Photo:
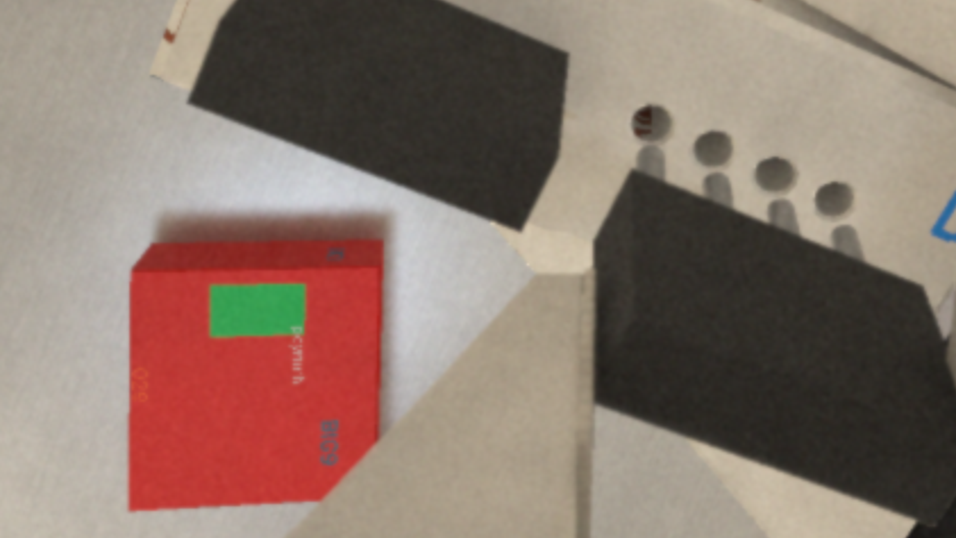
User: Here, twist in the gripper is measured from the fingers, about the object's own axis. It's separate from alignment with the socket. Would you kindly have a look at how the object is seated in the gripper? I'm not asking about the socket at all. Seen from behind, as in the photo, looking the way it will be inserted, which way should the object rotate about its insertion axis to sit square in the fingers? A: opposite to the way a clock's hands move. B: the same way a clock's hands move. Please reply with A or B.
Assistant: A

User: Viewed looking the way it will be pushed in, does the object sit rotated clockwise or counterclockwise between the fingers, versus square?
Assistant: clockwise
